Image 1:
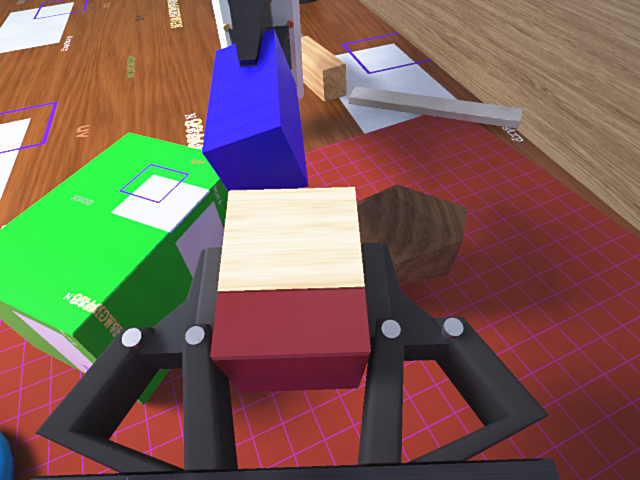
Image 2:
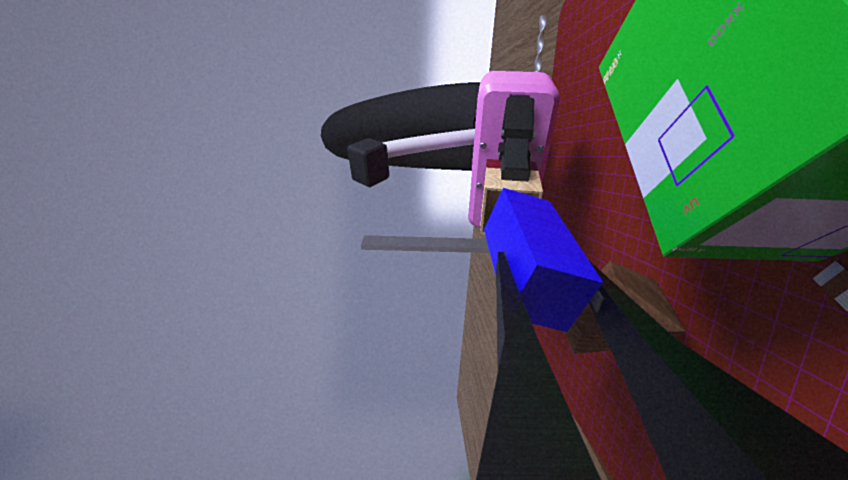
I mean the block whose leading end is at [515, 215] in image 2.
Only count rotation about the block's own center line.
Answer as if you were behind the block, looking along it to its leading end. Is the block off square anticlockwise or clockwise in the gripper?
clockwise
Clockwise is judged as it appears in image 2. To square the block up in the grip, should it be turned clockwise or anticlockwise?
anticlockwise
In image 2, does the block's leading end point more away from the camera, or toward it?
away
